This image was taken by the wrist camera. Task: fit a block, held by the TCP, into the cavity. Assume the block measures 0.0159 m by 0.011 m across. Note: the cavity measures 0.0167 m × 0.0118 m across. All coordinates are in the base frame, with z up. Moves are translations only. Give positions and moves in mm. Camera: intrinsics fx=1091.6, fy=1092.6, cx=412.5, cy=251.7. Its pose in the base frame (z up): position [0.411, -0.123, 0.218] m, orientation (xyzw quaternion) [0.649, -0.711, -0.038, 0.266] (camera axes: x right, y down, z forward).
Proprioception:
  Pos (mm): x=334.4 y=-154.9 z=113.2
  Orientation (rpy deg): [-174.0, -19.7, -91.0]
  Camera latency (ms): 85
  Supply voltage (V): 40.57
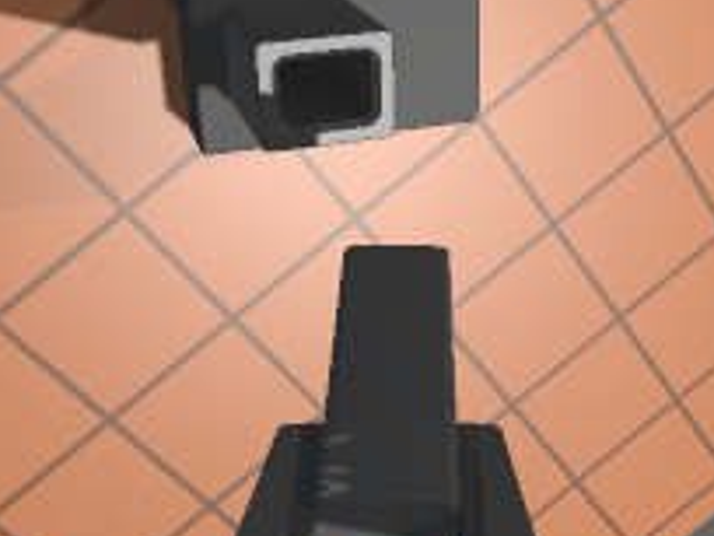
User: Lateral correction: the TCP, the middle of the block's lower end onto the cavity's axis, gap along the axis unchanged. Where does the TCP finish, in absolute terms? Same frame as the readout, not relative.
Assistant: x=353.3 y=-154.7 z=113.2
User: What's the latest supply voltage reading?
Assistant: 40.57 V
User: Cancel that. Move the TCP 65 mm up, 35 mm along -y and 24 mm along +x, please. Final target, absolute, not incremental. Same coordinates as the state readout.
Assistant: x=358.4 y=-189.9 z=178.2
